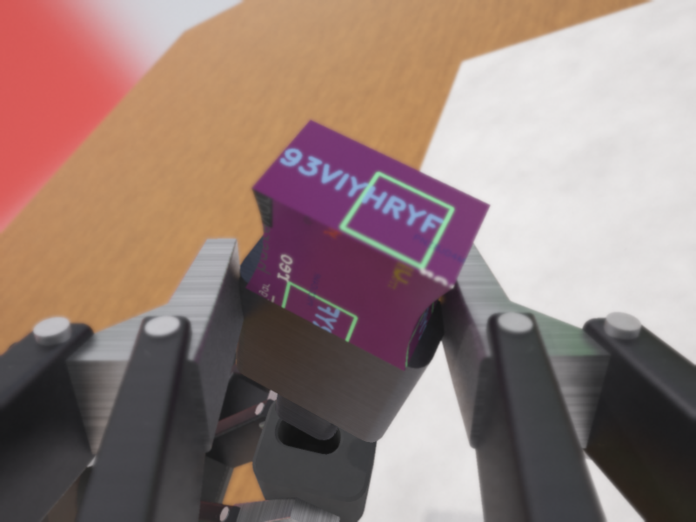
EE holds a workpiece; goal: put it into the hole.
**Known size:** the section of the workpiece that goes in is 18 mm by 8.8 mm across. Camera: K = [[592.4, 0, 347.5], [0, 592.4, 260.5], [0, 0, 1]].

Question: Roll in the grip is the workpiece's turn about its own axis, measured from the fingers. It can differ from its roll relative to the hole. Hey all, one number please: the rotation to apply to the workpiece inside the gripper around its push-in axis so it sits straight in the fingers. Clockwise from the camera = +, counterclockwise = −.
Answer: -27°
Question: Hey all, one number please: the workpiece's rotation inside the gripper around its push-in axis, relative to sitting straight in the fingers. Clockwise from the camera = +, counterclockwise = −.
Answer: 27°
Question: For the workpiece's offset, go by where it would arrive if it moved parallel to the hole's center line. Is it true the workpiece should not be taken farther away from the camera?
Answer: No
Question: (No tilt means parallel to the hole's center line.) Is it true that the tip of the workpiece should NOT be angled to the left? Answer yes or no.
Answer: yes
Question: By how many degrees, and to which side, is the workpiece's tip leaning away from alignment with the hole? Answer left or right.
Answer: 9 degrees, left
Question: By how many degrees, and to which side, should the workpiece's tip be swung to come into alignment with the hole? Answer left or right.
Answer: 9 degrees, right
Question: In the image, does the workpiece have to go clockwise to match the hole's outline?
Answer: No.
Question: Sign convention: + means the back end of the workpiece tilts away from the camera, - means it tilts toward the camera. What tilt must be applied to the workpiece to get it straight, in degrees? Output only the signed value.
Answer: +2
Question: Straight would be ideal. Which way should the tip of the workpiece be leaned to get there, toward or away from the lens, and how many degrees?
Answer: Toward the lens, 2°
